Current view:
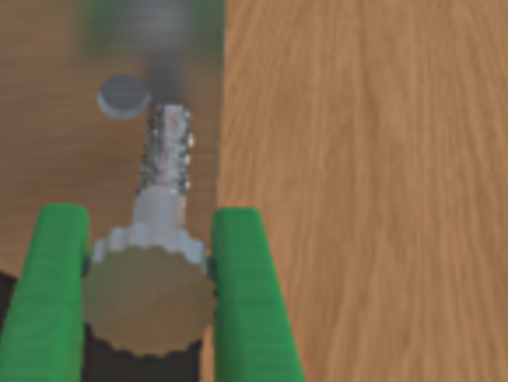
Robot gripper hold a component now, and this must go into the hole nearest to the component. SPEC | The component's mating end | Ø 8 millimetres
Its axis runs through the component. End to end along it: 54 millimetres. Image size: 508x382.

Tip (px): (170, 123)
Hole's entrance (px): (123, 97)
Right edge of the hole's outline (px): (148, 98)
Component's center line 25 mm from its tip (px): (161, 194)
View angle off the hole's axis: 26°
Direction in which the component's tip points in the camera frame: [0.07, -0.35, 0.94]
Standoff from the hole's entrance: 2.3 mm
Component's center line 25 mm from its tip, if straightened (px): (171, 194)
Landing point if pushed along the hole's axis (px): (169, 117)

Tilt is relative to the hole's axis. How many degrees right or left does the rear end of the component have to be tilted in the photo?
4° right.

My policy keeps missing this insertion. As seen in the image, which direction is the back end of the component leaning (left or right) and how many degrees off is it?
Left, 4 degrees

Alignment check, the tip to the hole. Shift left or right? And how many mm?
8.6 mm left

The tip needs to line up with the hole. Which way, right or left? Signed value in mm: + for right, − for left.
-8.6

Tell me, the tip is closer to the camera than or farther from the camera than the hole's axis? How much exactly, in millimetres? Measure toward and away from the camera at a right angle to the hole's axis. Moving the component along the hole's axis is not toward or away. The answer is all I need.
3.9 mm farther

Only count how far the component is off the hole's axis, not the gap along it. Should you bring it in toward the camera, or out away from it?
In toward the camera
